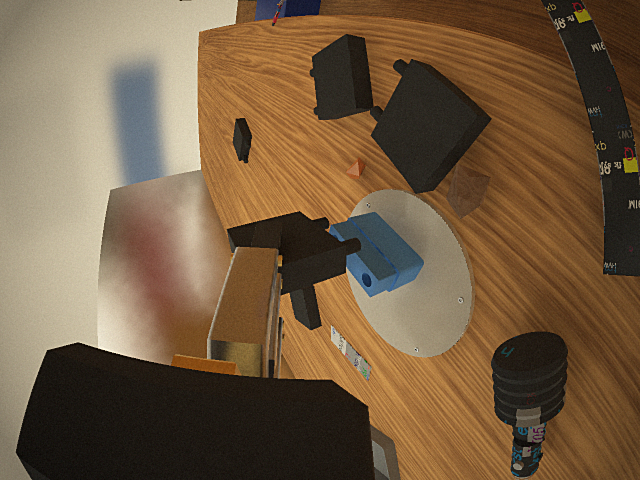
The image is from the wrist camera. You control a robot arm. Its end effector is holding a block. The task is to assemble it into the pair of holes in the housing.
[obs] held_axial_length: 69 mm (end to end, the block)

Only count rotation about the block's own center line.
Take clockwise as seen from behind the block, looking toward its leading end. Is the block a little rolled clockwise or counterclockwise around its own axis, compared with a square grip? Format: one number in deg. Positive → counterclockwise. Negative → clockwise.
16
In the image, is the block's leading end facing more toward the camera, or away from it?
away
